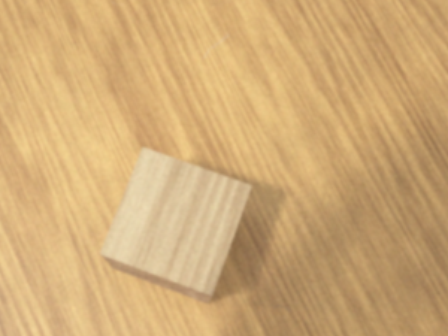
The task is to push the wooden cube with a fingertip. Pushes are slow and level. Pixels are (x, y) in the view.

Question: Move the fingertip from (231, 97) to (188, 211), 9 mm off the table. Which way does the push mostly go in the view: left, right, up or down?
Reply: down

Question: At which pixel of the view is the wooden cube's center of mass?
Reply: (177, 230)

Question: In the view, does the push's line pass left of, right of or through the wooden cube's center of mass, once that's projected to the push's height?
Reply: Through it

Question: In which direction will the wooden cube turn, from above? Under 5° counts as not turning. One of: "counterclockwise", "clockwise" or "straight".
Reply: straight
